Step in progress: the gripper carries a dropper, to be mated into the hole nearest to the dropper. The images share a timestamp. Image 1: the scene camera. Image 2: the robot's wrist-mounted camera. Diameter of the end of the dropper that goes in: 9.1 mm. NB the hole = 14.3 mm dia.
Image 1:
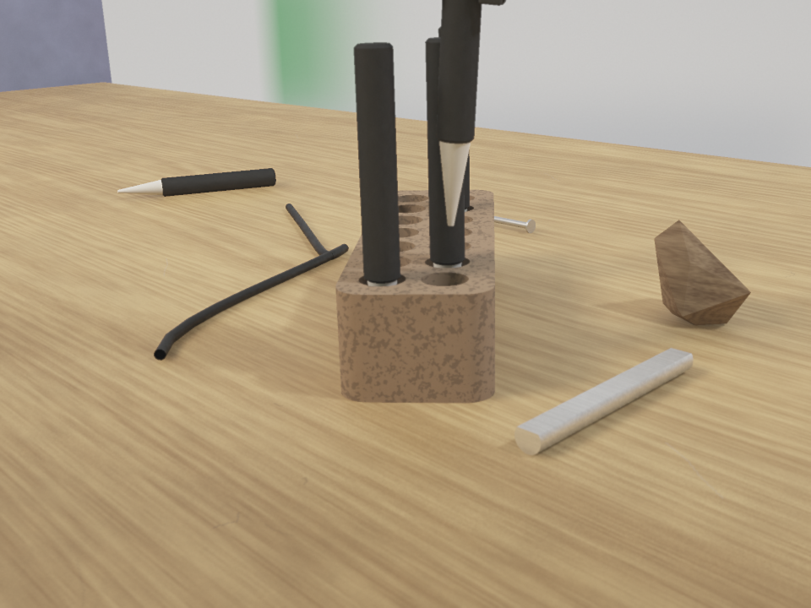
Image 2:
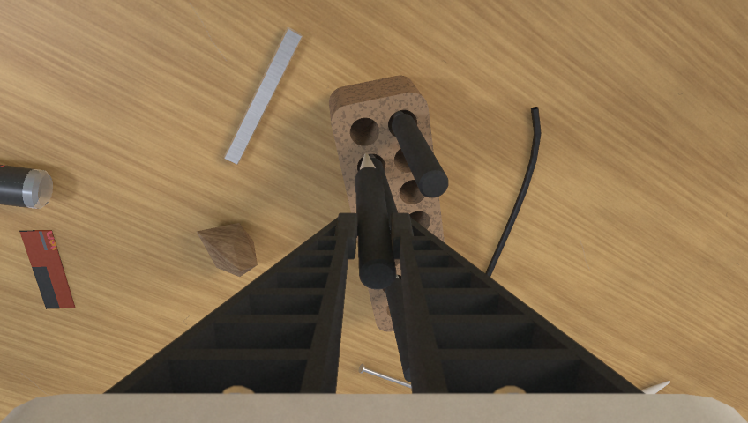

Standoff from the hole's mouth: 15.2 mm
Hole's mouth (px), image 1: (444, 279)
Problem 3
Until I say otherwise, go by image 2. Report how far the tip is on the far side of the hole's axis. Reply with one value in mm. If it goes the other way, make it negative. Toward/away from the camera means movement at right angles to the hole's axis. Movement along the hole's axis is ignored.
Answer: 5.3
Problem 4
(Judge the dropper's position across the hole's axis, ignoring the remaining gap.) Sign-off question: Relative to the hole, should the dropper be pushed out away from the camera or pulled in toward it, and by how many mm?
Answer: In toward the camera, 5.3 mm
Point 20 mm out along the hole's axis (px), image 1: (443, 213)
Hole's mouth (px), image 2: (364, 132)
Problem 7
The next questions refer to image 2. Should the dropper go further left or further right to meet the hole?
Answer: right
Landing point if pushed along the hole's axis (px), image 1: (451, 273)
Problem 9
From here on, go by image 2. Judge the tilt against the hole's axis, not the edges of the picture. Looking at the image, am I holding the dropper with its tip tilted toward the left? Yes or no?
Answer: No
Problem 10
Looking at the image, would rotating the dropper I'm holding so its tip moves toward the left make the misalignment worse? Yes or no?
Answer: No
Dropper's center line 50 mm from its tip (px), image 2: (371, 206)
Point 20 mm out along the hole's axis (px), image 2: (369, 147)
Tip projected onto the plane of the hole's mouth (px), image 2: (363, 143)
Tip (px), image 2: (366, 154)
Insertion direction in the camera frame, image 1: [0.03, 0.95, 0.32]
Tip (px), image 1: (450, 225)
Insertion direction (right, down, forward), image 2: [-0.11, -0.48, 0.87]
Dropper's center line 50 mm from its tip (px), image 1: (459, 52)
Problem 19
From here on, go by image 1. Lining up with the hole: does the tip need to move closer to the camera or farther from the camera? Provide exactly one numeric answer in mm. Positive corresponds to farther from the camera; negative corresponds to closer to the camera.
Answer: -5.3
